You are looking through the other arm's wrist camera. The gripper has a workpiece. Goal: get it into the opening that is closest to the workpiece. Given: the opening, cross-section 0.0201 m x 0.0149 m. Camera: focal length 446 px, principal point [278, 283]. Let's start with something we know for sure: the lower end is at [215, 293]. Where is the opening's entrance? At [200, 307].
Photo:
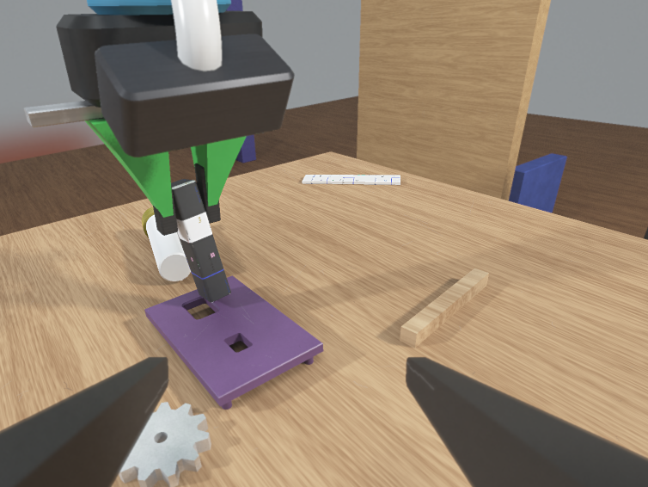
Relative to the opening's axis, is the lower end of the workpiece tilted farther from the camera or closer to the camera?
Closer
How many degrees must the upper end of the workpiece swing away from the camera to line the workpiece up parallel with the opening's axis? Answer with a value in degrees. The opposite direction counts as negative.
-7.9
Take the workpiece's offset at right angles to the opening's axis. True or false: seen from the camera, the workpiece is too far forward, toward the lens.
False
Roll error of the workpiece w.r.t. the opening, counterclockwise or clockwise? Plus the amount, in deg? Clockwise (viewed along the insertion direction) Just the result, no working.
Clockwise, 1.8°
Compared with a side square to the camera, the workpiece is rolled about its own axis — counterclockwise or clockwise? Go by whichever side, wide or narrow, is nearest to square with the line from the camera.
Counterclockwise
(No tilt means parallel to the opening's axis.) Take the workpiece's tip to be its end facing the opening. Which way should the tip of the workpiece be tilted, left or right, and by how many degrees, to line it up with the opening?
Left, 8.6 degrees
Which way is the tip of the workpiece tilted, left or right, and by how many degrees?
Right, 8.6 degrees
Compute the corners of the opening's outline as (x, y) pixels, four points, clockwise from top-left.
[181, 304], [204, 295], [220, 309], [196, 319]
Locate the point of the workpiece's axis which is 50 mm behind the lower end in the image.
[188, 213]
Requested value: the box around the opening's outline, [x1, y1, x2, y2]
[181, 295, 220, 319]
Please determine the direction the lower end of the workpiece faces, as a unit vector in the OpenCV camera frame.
[0.24, 0.88, 0.41]
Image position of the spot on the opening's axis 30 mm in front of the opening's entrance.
[192, 262]
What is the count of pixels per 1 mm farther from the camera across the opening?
0.9
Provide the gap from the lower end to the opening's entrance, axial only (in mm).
5.3 mm
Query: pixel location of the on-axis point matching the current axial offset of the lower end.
[199, 299]
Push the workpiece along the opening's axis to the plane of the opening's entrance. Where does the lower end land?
[216, 301]
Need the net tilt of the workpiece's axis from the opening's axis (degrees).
11.7°
